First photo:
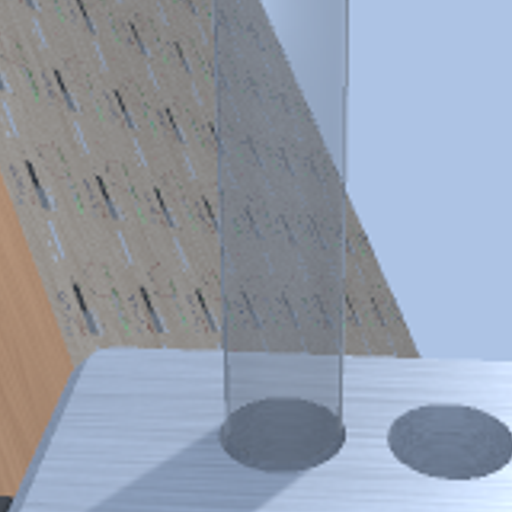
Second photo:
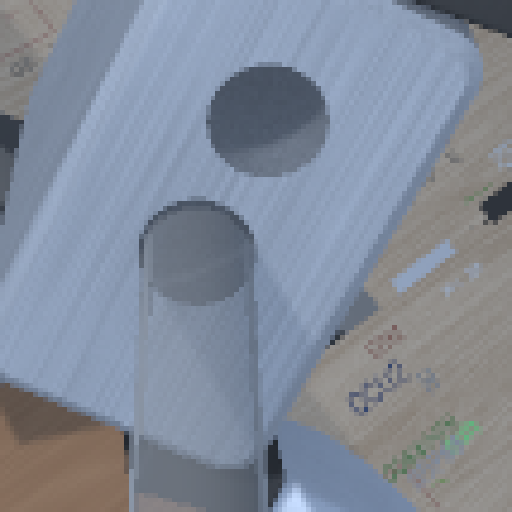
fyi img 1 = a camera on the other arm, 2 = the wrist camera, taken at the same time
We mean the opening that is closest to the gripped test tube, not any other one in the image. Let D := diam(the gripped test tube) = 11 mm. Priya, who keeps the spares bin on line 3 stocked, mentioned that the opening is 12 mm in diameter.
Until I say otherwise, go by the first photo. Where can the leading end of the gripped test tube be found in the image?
(284, 431)
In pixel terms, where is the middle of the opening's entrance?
(282, 433)
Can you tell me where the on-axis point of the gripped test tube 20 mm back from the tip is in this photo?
(282, 241)
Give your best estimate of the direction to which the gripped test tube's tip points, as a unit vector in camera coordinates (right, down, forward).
[-0.01, 0.91, 0.41]
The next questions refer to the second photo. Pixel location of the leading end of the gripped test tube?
(196, 252)
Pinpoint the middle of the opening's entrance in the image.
(196, 253)
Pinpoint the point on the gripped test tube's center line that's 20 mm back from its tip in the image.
(197, 350)
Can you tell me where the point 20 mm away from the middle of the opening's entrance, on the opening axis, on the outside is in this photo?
(197, 350)
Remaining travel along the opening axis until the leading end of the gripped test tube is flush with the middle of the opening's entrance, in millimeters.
0.2 mm
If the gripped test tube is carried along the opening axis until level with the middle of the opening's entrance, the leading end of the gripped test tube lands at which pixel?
(196, 251)
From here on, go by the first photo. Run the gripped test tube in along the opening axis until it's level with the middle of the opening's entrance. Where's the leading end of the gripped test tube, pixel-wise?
(284, 432)
